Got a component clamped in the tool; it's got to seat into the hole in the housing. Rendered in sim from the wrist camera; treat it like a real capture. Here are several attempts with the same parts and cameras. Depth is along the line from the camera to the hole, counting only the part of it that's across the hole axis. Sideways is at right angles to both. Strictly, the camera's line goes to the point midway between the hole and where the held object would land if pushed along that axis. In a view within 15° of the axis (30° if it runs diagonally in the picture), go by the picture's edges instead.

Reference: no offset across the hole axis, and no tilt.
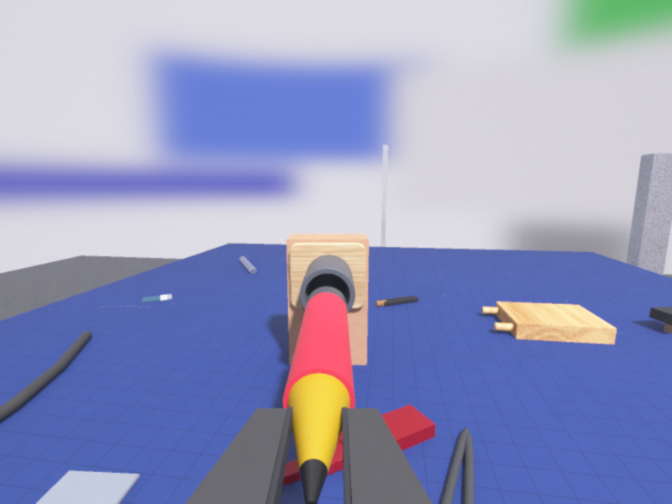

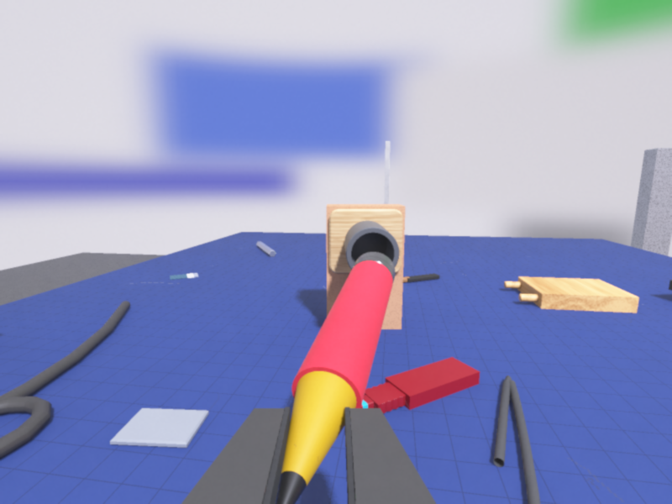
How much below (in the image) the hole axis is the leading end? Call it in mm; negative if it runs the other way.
+1

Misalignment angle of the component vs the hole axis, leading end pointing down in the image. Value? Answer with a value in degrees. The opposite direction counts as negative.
-11.6

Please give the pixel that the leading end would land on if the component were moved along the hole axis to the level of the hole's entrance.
(368, 256)

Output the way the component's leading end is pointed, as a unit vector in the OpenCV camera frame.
[0.25, -0.37, 0.89]

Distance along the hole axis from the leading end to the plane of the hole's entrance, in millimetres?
Hard to tell when looking along the axis: roughly 26 to 45 mm. A look from the side would settle it.

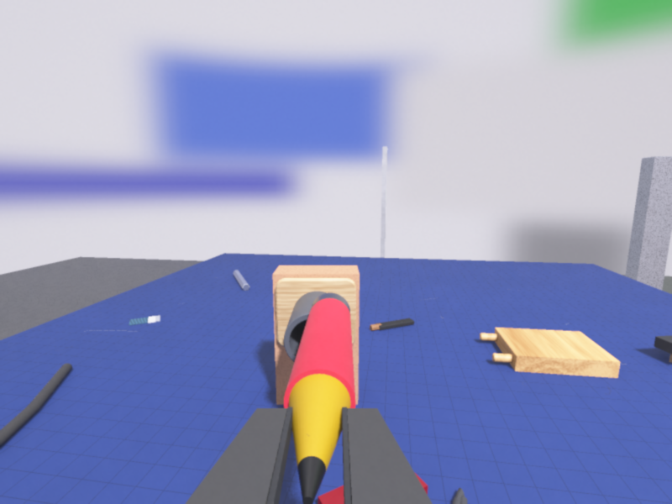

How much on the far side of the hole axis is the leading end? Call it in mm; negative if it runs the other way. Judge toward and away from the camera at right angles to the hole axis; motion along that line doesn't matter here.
-15

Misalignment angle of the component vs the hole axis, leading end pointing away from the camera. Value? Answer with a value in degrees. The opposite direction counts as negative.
+1.9

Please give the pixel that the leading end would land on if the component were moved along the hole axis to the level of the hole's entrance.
(330, 311)

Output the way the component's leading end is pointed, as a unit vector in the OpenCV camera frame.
[0.02, -0.14, 0.99]

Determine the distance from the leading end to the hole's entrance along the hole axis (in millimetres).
0

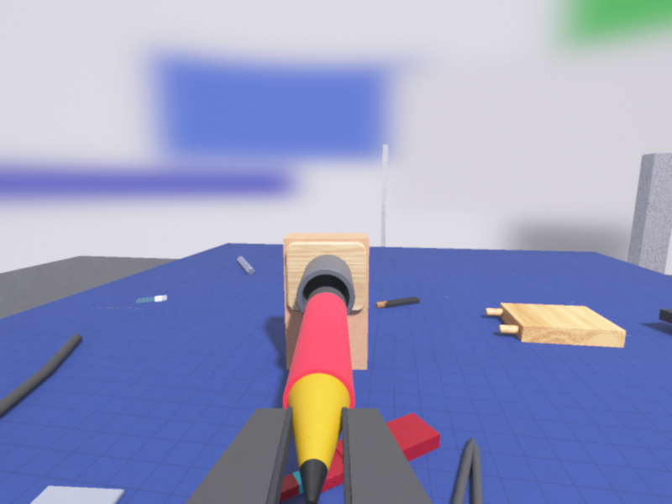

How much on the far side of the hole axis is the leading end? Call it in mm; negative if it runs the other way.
+2

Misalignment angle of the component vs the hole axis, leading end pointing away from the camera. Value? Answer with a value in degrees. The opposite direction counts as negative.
0.0

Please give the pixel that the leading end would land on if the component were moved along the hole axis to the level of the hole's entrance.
(326, 301)

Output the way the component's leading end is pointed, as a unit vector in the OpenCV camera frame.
[0.00, -0.17, 0.98]

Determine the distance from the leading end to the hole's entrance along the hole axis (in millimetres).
6

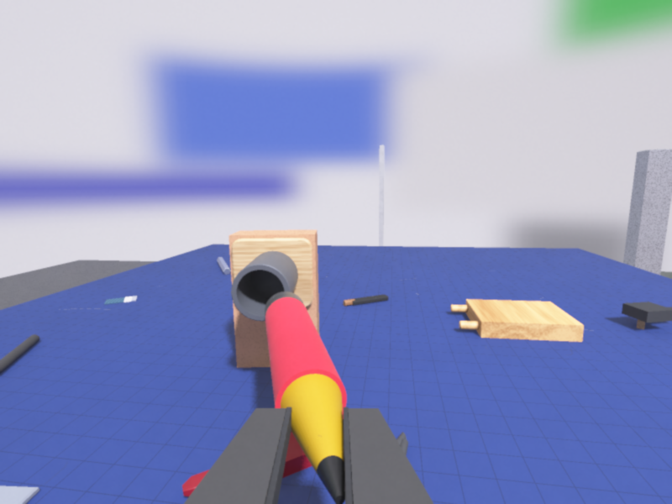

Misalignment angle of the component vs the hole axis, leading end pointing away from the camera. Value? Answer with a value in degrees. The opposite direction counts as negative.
+7.4

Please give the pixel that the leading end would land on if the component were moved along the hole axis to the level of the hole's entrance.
(286, 305)

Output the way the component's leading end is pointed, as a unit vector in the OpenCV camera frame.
[-0.22, -0.15, 0.96]

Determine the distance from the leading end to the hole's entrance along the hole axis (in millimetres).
7

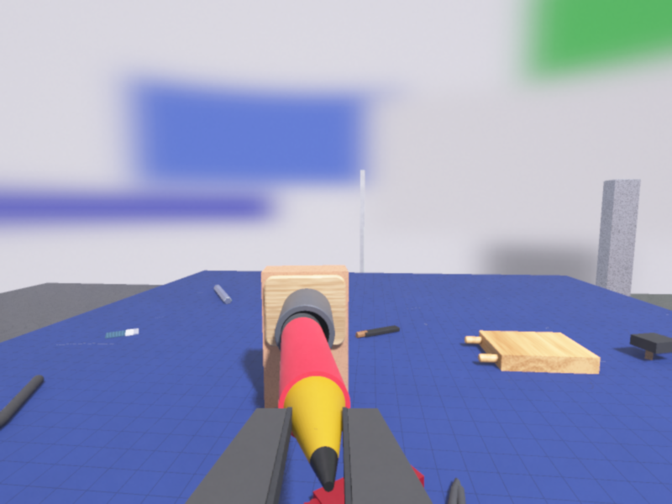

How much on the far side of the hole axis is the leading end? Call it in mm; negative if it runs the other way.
-1

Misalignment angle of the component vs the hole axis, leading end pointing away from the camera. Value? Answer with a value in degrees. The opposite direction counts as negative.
+5.3

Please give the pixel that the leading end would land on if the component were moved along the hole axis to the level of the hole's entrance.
(301, 331)

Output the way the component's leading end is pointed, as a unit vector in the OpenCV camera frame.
[-0.14, -0.03, 0.99]

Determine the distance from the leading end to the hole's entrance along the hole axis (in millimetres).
1

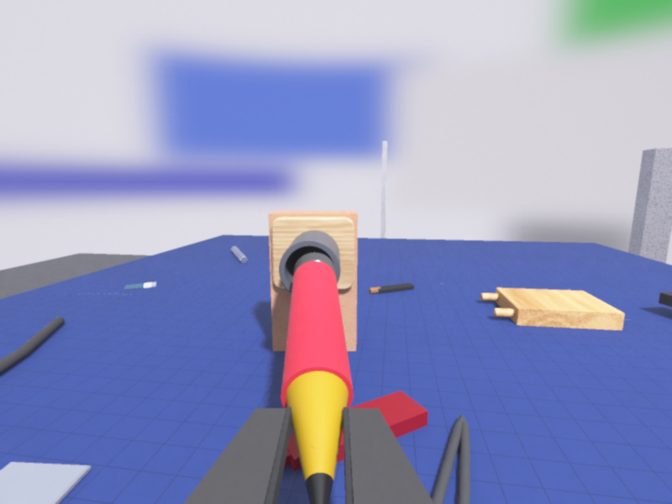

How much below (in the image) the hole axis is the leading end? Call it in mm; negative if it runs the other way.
0

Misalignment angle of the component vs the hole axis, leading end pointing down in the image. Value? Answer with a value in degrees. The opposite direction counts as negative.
-11.0

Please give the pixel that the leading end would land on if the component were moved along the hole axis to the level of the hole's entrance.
(314, 269)

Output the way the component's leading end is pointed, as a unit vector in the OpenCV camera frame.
[-0.06, -0.36, 0.93]

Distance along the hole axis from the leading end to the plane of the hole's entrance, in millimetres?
Hard to tell when looking along the axis: roughly 0 to 15 mm. A look from the side would settle it.

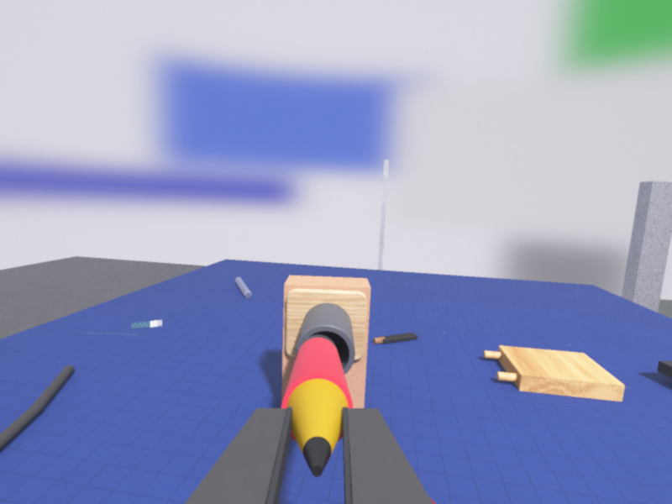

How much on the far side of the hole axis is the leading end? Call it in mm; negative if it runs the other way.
-1

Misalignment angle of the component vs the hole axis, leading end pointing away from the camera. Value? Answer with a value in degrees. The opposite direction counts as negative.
+14.1

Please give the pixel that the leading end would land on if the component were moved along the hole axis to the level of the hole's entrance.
(318, 352)

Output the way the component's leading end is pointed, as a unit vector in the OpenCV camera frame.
[-0.05, 0.09, 0.99]

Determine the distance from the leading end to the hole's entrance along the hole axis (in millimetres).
3
